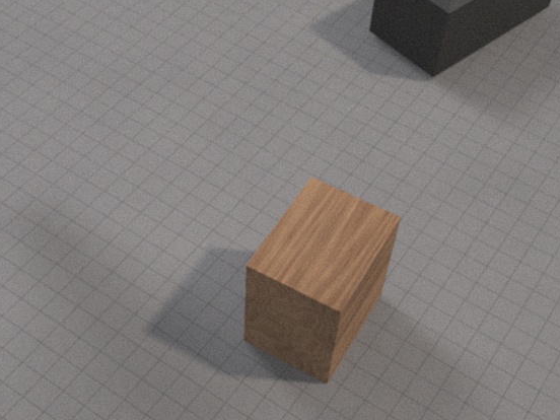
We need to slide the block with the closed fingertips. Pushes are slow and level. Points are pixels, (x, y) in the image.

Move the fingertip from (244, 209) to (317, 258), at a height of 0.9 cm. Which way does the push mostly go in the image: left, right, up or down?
right

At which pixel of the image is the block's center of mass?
(319, 281)

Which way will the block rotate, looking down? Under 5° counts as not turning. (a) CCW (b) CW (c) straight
b
